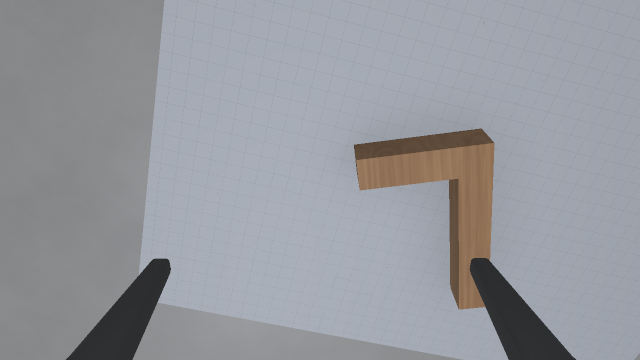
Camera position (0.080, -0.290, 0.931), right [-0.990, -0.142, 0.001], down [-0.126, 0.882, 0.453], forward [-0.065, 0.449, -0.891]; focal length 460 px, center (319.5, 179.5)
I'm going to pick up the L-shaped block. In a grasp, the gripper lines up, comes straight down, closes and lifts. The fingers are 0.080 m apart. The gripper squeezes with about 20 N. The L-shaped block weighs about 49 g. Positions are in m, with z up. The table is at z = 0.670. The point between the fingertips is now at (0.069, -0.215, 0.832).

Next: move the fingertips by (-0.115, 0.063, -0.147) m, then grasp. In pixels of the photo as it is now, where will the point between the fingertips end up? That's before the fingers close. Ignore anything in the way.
(486, 221)

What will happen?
It's held firmly, and lifts cleanly.
